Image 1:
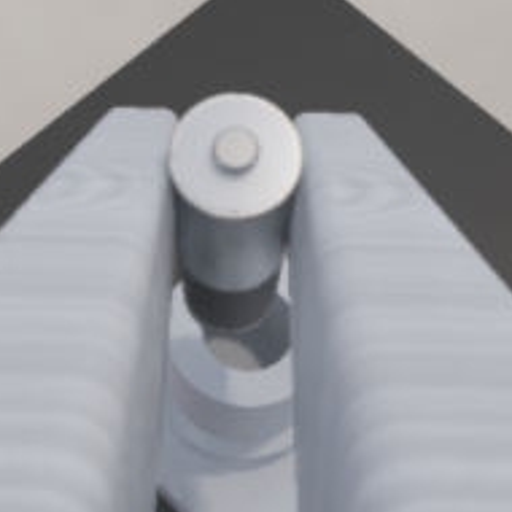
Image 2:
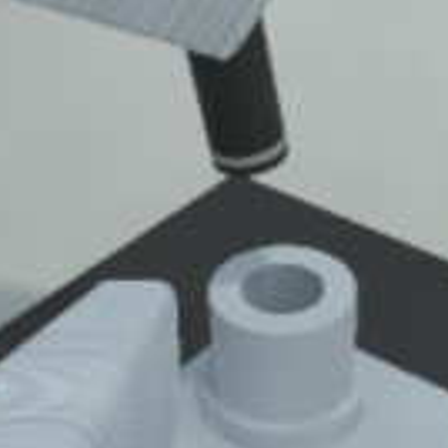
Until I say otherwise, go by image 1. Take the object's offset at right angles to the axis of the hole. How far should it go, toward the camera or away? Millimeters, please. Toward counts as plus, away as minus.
-3.8 mm
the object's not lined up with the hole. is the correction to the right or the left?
to the right
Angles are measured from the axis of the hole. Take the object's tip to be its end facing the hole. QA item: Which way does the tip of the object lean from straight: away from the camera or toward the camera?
The tip leans 9° away from the camera.
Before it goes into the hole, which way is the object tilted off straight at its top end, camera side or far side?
Camera side
